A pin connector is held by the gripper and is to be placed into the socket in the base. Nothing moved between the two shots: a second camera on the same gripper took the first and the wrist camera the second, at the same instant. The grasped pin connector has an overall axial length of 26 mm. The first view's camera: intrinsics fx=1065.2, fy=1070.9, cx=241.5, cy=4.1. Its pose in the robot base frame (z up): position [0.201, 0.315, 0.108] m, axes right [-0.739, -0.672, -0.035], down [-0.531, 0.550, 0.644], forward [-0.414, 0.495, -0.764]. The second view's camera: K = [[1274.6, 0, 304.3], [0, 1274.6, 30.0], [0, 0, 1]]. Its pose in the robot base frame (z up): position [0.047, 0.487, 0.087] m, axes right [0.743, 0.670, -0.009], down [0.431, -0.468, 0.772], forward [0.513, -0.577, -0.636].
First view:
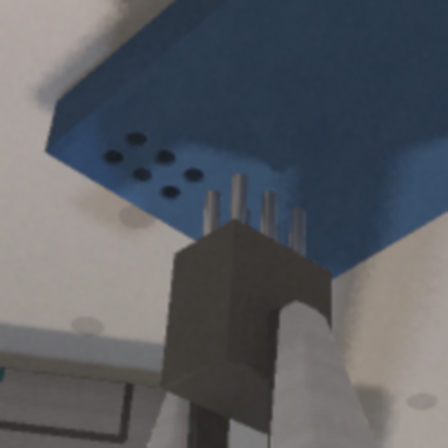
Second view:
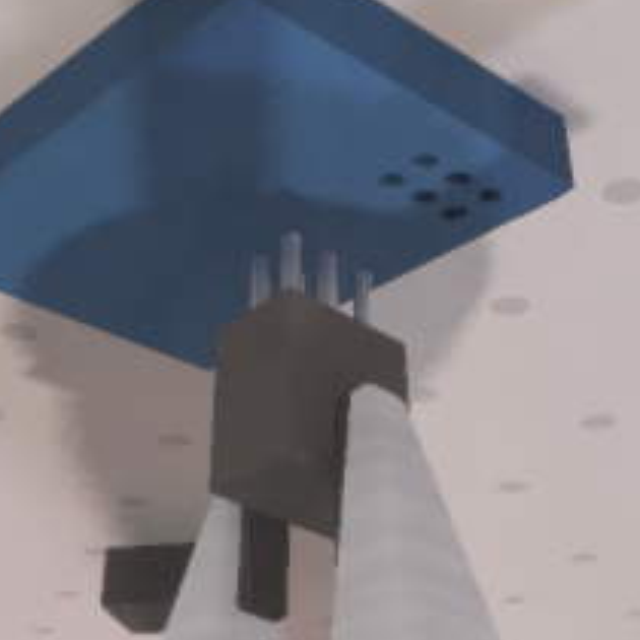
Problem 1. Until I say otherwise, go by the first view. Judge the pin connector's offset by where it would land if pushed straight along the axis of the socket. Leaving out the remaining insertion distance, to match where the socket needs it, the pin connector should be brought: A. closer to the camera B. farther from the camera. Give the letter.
B

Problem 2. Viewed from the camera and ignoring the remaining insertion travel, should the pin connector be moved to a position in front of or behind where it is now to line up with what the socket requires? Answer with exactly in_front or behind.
behind

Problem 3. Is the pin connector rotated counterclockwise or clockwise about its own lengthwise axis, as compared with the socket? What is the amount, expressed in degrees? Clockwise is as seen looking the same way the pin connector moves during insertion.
0°

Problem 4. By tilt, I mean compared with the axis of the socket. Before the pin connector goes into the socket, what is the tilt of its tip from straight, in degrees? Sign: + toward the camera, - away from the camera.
+5°

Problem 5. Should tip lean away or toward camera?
away
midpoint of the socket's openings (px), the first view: (153, 167)
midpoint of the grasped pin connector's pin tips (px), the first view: (255, 203)
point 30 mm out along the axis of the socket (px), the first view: (128, 365)
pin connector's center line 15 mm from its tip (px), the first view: (251, 309)
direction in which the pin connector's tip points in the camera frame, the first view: [0.05, -0.71, 0.70]
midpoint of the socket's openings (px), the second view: (440, 189)
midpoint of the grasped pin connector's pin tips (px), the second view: (311, 267)
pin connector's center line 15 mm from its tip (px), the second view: (312, 393)
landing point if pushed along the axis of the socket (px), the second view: (311, 202)
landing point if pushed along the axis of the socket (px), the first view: (257, 156)
